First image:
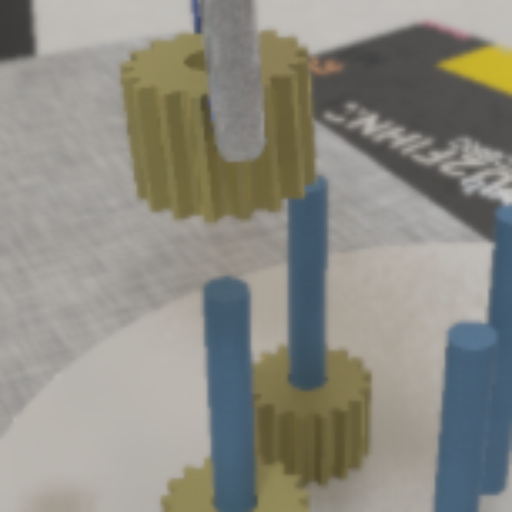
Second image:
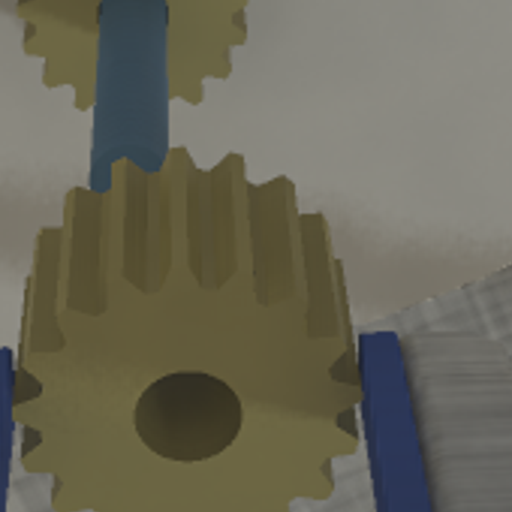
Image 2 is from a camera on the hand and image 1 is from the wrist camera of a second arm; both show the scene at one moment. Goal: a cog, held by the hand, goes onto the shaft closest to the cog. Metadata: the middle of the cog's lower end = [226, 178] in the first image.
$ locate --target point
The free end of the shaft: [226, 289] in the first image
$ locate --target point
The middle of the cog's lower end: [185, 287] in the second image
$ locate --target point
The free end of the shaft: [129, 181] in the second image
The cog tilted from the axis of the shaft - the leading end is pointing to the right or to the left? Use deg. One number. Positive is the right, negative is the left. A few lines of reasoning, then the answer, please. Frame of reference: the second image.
Leading end at [185, 287]
10 mm back along its center line: [187, 376]
If it were straight, that would be at [187, 366]
The difference has a component of 0.5 px to the left
At about 16.92 px/mm, that's 0.5 / 16.92 = 0.0 mm
Its rear end leans asin(0.0 / 10) = 0° that way
=> 0
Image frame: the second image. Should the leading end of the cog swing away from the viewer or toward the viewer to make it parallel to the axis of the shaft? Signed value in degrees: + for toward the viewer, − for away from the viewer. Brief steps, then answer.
Leading end at [185, 287]
10 mm back along its center line: [187, 376]
If it were straight, that would be at [187, 366]
The difference has a component of 10.6 px away from the viewer
At about 14.89 px/mm, that's 10.6 / 14.89 = 0.7 mm
Its rear end leans asin(0.7 / 10) = 4° that way, so its leading end points toward the viewer
=> -4
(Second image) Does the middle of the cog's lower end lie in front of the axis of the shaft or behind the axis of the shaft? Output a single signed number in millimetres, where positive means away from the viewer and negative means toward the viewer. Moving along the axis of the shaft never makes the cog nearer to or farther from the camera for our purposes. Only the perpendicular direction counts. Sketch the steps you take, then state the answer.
The second image: leading end at [185, 287], shaft at [129, 181]
The first image: leading end at [226, 178], shaft at [226, 289]
Let g be the gap along the axis, d the offset away from the second image's camera, and s the offset to the right in the second image
s ≈ 3.7 mm
In the second image it looks 6.6 mm out along the axis: 0.42 g + 0.91 d - 0.03 s = 6.6
In the first image it looks 12.1 mm out along the axis: 0.84 g - 0.02 d - 0.53 s = 12.1
Solving: g = 16.7 mm, d = -0.3 mm
=> -0.3
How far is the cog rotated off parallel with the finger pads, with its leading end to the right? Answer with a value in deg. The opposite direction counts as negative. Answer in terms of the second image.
0
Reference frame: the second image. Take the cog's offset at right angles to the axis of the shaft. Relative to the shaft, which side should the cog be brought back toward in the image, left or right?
Left
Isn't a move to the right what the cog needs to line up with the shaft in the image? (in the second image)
No
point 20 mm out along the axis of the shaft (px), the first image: [220, 137]
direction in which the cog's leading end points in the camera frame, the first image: [0.06, 0.94, 0.34]
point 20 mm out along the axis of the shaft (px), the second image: [126, 317]
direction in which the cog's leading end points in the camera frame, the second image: [-0.05, -0.40, 0.91]
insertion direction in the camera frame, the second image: [-0.05, -0.34, 0.94]
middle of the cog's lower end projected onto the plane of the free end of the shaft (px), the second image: [181, 177]
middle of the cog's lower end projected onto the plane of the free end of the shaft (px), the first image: [230, 306]
